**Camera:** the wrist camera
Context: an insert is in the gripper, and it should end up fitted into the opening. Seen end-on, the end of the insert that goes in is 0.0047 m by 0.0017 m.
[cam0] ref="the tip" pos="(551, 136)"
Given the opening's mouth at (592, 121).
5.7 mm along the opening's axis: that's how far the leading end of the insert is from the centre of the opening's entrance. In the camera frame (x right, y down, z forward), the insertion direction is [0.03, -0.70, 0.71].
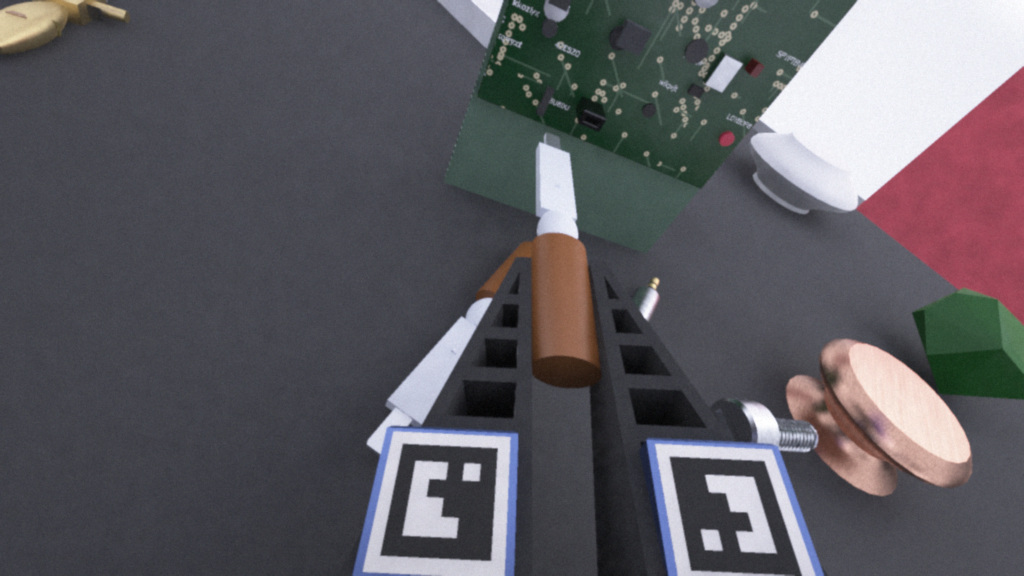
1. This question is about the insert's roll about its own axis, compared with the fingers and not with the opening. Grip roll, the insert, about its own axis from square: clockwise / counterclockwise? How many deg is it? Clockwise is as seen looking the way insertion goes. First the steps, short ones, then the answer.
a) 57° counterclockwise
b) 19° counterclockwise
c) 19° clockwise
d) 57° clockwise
Across its tip, its midline runs from (545, 134) to (557, 138)
Square in the fingers, that would run from (545, 136) to (557, 136)
So it's rolled about 19° clockwise
Answer: c
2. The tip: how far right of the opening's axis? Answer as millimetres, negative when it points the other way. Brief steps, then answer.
Tip at (551, 136), opening at (592, 121)
Gap along the axis ≈ 5.7 mm
Pushed straight in, it lands at (551, 128)
Its miss has a component of 41.6 px left
Scale that way ≈ 3.12 px/mm
Offset = 41.6 / 3.12 = 13.3 mm
Answer: -13.3
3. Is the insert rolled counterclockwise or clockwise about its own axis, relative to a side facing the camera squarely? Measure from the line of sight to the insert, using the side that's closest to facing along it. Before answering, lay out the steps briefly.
Across its tip, its midline runs from (545, 134) to (557, 138)
Square to the camera, that would run from (545, 136) to (557, 135)
So it's rolled about 28° clockwise
Answer: clockwise
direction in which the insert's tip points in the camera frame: [0.03, -0.70, 0.71]
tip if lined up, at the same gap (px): (593, 129)
